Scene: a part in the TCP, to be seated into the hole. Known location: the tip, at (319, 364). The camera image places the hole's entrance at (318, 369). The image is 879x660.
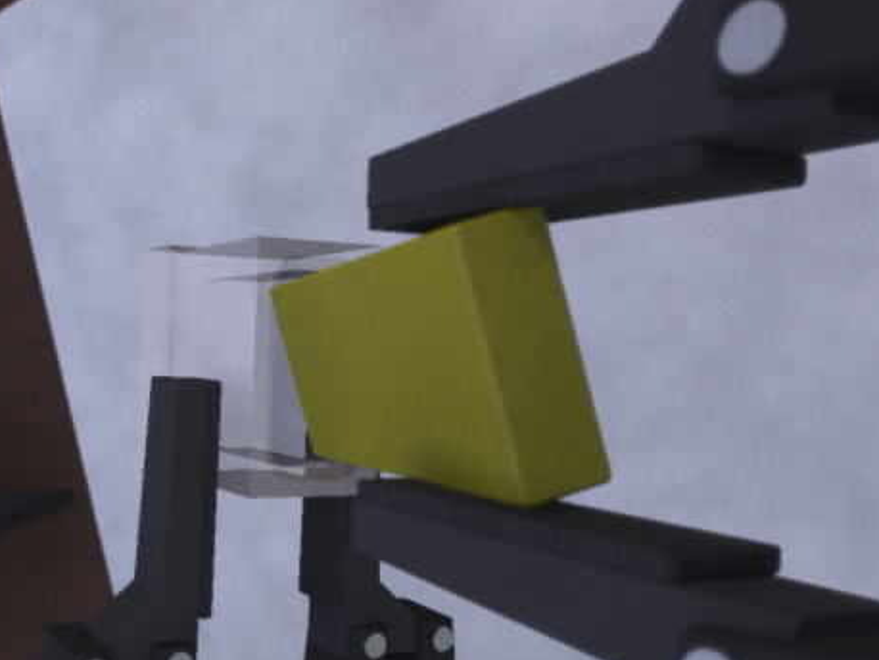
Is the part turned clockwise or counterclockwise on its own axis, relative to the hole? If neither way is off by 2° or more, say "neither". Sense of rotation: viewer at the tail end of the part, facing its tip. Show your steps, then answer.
Across its tip, its midline runs from (296, 283) to (341, 445)
Matched to the hole, that would run from (321, 280) to (317, 448)
So it's rolled about 17° counterclockwise
Final answer: Counterclockwise

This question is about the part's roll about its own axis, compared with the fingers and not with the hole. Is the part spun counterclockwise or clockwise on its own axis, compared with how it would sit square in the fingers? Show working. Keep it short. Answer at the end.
Across its tip, its midline runs from (296, 283) to (341, 445)
Square in the fingers, that would run from (321, 280) to (316, 448)
So it's rolled about 17° counterclockwise
Final answer: Counterclockwise

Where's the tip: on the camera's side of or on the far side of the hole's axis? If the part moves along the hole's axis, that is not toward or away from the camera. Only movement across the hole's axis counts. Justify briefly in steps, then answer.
Tip at (319, 364), hole at (318, 369)
Gap along the axis ≈ 6.0 mm
Pushed straight in, it lands at (299, 363)
Its miss has a component of 20.0 px towards the camera
Scale that way ≈ 5.34 px/mm
Offset = 20.0 / 5.34 = 3.7 mm
Final answer: Camera's side

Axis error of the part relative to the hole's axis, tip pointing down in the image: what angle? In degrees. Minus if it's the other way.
2

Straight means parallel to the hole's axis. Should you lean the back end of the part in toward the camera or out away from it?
away

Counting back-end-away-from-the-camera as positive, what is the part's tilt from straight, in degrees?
-14 degrees

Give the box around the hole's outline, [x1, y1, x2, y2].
[275, 267, 361, 469]

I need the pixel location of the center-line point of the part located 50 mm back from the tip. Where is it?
(471, 358)

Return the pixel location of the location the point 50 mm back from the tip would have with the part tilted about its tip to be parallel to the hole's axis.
(569, 376)

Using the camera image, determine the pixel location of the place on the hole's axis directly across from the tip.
(339, 370)
